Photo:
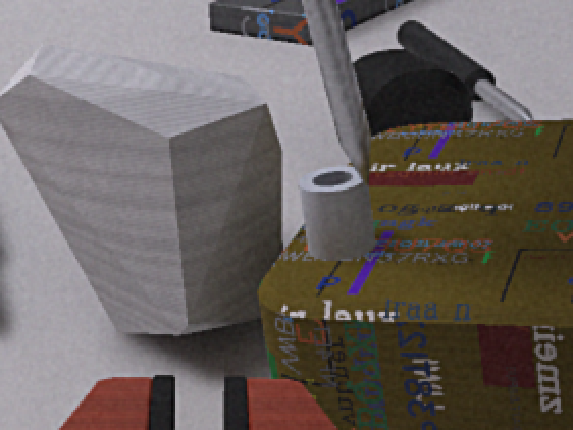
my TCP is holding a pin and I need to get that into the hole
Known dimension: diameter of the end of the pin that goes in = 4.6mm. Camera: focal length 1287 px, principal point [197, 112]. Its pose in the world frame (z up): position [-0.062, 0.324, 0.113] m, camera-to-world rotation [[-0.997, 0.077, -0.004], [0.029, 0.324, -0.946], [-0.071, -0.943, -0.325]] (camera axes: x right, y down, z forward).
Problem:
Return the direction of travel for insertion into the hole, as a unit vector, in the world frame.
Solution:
[-0.09, 0.04, -1.00]

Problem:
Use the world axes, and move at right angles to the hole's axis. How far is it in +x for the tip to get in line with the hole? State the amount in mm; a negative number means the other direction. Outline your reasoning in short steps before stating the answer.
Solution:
Move right ≈ -4.8 mm, along [-0.99, 0.09, 0.09]
Move away from the camera ≈ 4.4 mm, along [-0.09, -1.00, -0.03]
x: -4.8 × -0.99 + 4.4 × -0.09 = 4.4 mm
Answer: +4.4

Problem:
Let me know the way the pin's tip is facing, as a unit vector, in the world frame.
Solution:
[-0.20, 0.03, -0.98]

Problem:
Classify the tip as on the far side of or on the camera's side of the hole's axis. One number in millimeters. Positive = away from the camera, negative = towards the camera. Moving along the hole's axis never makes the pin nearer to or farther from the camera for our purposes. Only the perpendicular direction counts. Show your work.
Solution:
Tip at [366, 184], hole at [332, 178]
Gap along the axis ≈ 0.2 mm
Pushed straight in, it lands at [366, 185]
Its miss has a component of 10.8 px towards the camera
Scale that way ≈ 2.45 px/mm
Offset = 10.8 / 2.45 = 4.4 mm
Answer: -4.4

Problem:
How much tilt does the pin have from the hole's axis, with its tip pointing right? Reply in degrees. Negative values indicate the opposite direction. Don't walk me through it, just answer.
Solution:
+6

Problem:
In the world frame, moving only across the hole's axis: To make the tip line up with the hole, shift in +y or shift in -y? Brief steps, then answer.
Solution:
Move right ≈ -4.8 mm, along [-0.99, 0.09, 0.09]
Move away from the camera ≈ 4.4 mm, along [-0.09, -1.00, -0.03]
y: -4.8 × 0.09 + 4.4 × -1.0 = -4.8 mm
Answer: -y

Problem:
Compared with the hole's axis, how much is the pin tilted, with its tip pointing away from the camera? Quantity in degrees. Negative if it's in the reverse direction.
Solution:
+1

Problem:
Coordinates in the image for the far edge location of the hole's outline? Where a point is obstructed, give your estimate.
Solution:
[331, 171]

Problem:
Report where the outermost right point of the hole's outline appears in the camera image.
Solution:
[352, 176]

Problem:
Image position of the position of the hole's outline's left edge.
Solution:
[312, 181]

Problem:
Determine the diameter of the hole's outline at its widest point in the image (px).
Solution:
41

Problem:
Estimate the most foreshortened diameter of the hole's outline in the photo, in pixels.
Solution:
14

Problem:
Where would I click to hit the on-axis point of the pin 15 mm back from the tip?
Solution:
[341, 87]

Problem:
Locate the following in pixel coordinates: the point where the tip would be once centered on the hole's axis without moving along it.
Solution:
[332, 177]
